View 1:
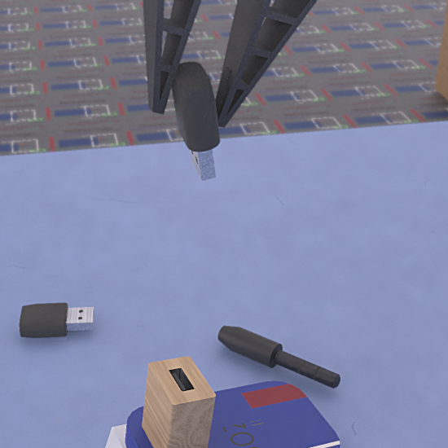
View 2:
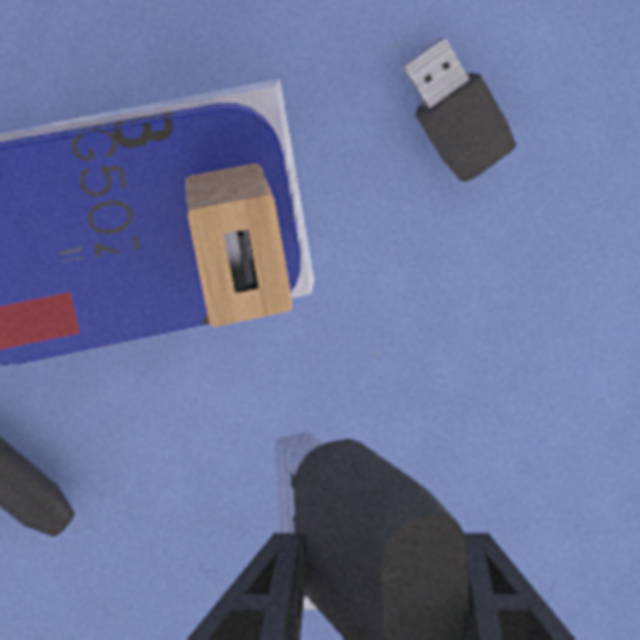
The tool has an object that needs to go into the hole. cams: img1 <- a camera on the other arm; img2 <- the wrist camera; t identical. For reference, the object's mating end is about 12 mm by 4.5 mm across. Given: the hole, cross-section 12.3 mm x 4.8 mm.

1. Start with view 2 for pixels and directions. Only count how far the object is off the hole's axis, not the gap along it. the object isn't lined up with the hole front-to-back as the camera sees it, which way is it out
back, away from the camera
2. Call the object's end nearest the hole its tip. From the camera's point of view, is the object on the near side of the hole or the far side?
The far side.
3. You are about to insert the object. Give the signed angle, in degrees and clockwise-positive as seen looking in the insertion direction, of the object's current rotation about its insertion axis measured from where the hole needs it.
+8°
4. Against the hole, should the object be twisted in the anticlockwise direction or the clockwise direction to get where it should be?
anticlockwise
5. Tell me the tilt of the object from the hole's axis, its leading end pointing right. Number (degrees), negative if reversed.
-17
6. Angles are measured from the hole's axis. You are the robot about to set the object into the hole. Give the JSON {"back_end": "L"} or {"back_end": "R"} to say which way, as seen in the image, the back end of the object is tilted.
{"back_end": "R"}
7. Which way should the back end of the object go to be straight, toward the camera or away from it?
Away from the camera, by 4°.
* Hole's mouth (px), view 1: (181, 379)
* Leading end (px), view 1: (203, 169)
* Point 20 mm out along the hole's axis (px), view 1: (187, 331)
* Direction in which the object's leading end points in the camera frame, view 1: [0.10, 0.77, 0.63]
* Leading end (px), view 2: (294, 482)
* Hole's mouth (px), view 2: (241, 261)
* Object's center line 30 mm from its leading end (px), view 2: (414, 591)
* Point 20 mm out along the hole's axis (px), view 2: (249, 296)
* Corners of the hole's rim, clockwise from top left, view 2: (223, 233), (248, 228), (259, 289), (234, 294)
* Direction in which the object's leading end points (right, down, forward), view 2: [-0.45, -0.07, 0.89]
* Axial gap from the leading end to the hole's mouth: 0.0783 m
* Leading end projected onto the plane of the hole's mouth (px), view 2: (245, 275)
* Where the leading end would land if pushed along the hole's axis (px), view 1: (177, 374)
